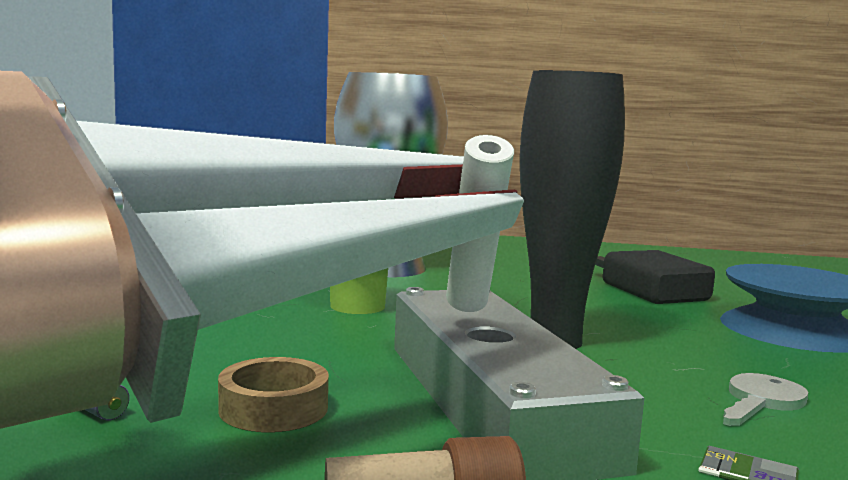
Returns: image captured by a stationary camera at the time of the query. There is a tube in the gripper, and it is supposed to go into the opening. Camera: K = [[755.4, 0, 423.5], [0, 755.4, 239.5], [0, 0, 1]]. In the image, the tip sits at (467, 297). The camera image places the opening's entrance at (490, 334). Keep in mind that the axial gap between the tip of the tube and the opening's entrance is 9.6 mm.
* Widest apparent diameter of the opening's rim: 46 px
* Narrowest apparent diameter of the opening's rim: 14 px
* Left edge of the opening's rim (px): (467, 332)
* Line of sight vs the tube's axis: 47°
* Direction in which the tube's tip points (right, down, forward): [-0.07, 0.77, 0.63]
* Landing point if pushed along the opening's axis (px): (465, 325)
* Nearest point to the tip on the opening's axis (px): (492, 304)
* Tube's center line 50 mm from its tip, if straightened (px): (476, 141)
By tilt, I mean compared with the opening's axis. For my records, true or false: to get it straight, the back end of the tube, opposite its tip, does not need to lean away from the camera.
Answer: False
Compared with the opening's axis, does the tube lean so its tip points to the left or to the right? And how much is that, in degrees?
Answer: Left, 4°
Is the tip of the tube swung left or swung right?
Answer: It's swung left.
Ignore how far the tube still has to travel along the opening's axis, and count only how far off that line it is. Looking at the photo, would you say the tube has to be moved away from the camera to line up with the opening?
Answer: No
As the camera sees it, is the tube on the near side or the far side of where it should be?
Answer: the far side
